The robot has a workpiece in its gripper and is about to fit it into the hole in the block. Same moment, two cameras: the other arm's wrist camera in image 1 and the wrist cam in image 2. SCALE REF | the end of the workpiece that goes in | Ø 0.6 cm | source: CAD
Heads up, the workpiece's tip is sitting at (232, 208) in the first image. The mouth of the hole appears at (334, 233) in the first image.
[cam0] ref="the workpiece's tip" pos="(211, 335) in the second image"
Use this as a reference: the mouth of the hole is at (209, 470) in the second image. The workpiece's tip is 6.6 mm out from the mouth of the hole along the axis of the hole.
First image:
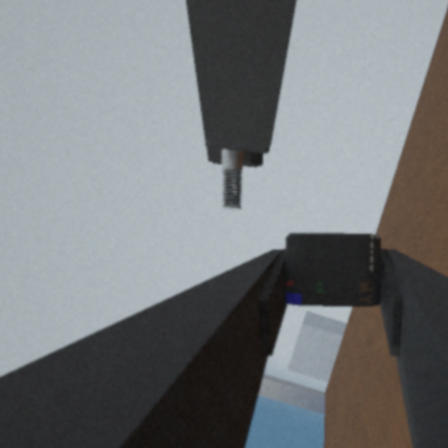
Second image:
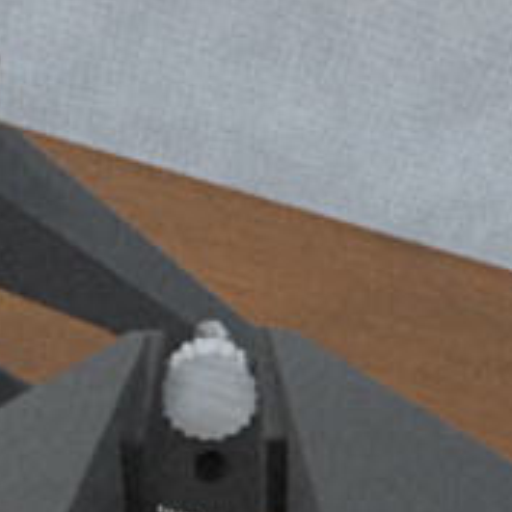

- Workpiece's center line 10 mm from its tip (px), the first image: (232, 175)
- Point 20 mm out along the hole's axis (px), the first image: (335, 171)
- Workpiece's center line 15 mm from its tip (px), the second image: (210, 368)
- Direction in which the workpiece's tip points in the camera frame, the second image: [-0.04, -0.36, 0.93]
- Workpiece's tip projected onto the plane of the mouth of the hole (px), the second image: (211, 323)
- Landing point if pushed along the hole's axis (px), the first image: (231, 231)
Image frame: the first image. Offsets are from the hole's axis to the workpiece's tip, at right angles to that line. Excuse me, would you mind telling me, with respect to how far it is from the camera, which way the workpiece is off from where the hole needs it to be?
Too near the camera
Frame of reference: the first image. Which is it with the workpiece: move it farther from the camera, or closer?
Move it farther from the camera, 4.1 mm.
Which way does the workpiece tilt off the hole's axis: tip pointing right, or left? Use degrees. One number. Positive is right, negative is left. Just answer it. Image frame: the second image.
0
